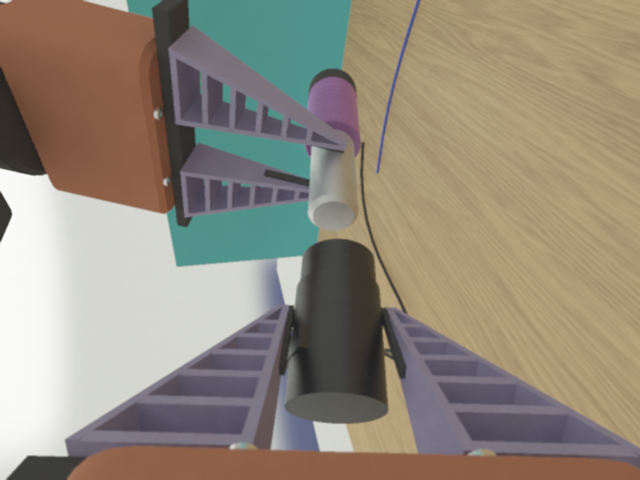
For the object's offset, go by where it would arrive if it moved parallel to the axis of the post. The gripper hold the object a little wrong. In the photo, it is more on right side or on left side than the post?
Right side
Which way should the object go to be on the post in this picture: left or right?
left
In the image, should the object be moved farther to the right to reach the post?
No
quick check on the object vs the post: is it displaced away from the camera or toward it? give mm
away from the camera, 4.1 mm
